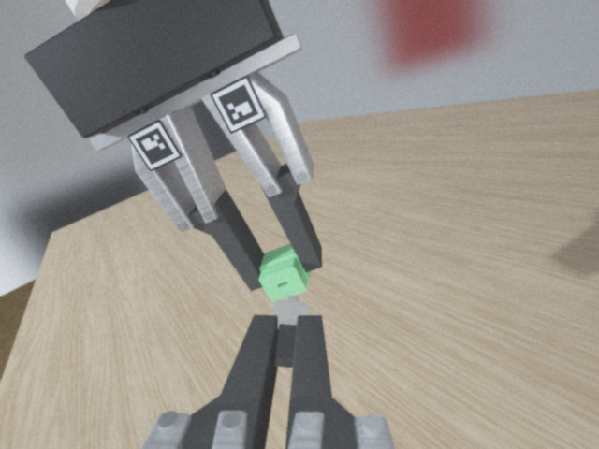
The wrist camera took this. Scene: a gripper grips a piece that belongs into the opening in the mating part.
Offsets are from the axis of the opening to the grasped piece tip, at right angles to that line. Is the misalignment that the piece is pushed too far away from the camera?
No
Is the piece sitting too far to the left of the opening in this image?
No
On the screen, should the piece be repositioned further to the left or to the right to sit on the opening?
It should be repositioned further to the left.
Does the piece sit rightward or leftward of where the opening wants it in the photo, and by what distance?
Rightward, 6.0 mm
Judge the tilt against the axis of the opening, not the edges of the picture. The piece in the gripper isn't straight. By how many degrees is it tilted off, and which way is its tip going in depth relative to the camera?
8°, tip away from the camera
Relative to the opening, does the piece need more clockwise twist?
No.
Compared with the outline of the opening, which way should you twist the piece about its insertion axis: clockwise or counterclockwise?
Twist it counterclockwise.
